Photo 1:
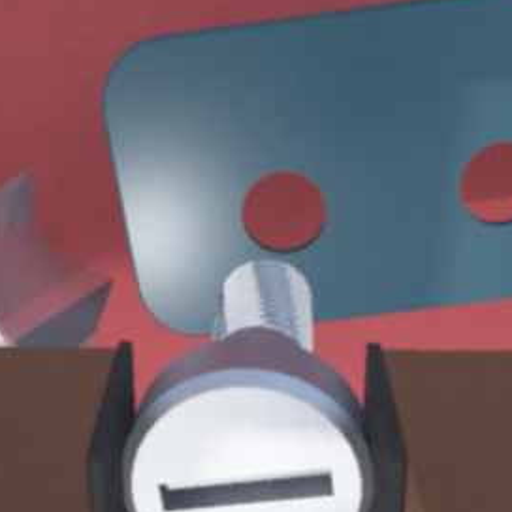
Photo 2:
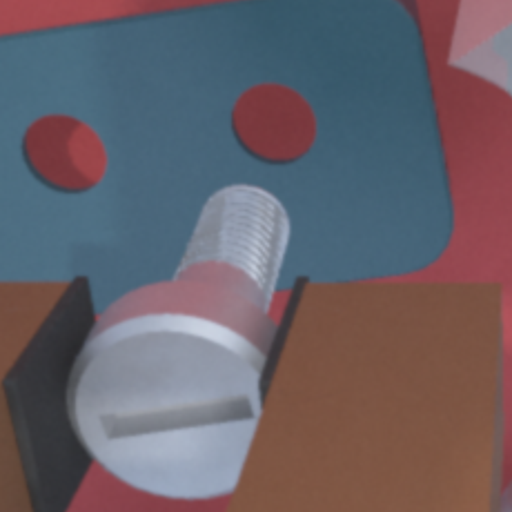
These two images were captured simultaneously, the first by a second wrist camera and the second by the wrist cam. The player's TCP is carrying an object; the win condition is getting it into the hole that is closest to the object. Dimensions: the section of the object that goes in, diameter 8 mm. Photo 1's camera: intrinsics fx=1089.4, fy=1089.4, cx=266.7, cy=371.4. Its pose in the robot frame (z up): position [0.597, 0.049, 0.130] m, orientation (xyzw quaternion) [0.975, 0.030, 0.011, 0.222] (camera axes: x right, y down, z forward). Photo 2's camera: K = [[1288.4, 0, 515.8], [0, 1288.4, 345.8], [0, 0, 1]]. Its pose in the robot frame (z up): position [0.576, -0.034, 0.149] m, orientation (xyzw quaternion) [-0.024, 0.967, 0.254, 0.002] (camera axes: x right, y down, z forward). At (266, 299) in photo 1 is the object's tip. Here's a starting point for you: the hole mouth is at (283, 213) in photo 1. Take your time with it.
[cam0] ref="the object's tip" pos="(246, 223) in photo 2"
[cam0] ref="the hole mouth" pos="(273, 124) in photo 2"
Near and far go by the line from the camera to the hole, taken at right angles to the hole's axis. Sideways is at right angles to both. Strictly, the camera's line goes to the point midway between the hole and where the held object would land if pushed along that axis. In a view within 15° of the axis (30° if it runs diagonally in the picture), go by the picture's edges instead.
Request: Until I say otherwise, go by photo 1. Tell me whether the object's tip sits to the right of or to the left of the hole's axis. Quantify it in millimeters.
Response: 2.1 mm left
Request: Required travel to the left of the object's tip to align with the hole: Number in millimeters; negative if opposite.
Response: -2.1
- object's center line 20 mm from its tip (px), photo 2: (206, 334)
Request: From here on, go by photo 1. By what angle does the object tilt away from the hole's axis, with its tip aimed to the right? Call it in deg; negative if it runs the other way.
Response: 2.5
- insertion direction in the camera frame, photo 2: [0.02, -0.49, 0.87]
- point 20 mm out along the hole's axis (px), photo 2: (235, 198)
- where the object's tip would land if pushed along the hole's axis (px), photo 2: (293, 126)
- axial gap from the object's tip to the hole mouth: 25.3 mm
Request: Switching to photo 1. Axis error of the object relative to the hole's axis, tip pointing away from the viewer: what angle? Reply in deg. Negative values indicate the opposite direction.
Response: 0.9
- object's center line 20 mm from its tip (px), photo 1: (255, 404)
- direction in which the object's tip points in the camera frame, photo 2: [-0.03, -0.50, 0.86]
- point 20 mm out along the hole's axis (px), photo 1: (288, 280)
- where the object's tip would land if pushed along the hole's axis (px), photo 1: (264, 211)
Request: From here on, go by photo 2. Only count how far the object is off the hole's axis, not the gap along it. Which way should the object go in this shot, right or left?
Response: It should go left.
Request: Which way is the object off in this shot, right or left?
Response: It's off to the right.
